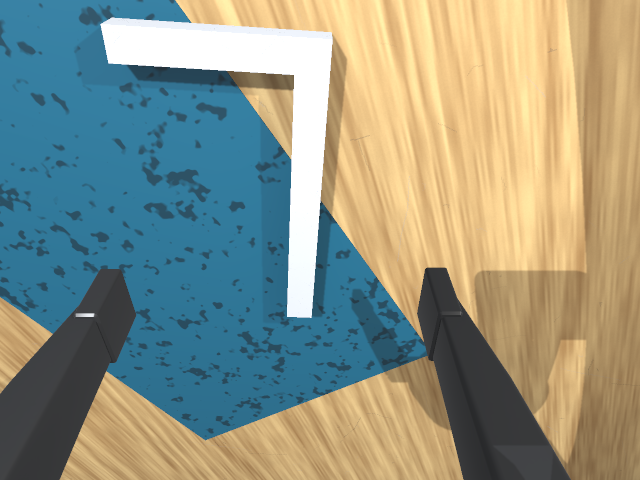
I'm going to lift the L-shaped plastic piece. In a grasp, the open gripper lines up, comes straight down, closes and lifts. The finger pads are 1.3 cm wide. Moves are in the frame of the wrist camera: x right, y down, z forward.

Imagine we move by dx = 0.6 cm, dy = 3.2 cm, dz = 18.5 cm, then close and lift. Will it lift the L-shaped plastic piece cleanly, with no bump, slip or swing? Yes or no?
Yes
